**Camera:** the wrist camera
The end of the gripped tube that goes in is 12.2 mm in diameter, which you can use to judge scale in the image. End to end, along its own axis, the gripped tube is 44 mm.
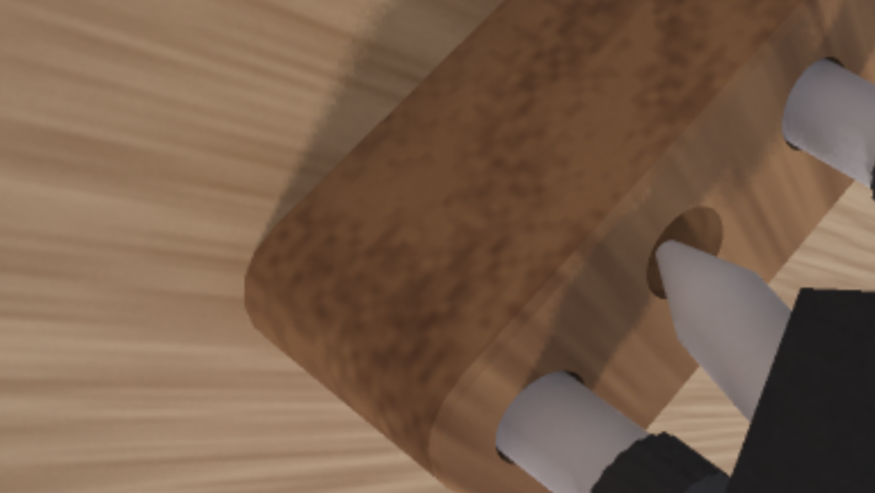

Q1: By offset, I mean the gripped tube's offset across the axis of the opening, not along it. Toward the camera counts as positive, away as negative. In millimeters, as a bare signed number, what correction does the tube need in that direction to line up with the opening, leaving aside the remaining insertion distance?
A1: -8

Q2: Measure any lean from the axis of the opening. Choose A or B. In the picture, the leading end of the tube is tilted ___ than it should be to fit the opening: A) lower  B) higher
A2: B

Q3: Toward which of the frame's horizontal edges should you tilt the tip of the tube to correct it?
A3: Toward the bottom edge

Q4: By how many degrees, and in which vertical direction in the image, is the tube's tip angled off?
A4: 13° up
